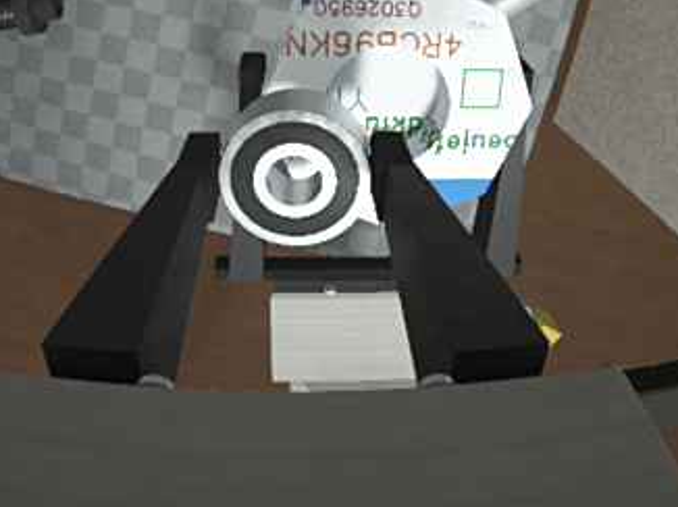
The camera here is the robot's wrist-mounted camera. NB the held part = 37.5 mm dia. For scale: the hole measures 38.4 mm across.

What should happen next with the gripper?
Tilt the held part's back end 3° to the right, pivoting on its leading end. Move the held part 0.0275 m to the right. Then push it straight in.
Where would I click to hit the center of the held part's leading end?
(297, 154)
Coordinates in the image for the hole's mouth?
(387, 108)
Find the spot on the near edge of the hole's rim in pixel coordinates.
(376, 46)
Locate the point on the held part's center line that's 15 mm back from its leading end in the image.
(294, 180)
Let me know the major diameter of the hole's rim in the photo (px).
129 px
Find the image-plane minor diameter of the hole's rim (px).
119 px
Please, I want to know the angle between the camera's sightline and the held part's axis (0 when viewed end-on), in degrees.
25°
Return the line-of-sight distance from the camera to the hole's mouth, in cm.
18.6 cm
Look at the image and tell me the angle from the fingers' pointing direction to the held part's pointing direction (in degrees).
3°
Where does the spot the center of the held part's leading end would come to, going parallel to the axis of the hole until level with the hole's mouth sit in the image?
(296, 126)
